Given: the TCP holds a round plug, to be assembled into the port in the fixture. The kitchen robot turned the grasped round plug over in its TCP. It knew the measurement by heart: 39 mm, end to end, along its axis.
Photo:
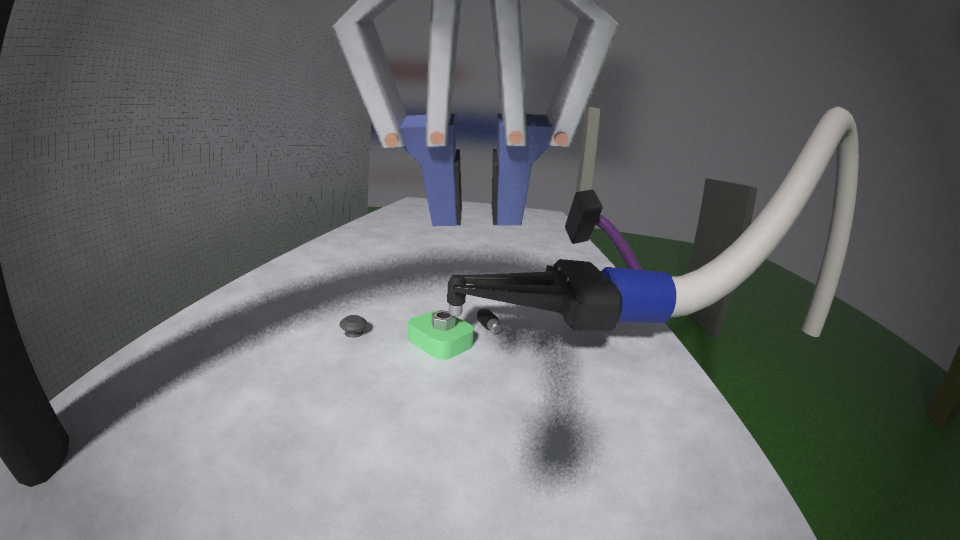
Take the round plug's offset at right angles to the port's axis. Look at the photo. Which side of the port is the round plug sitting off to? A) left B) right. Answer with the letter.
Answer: B
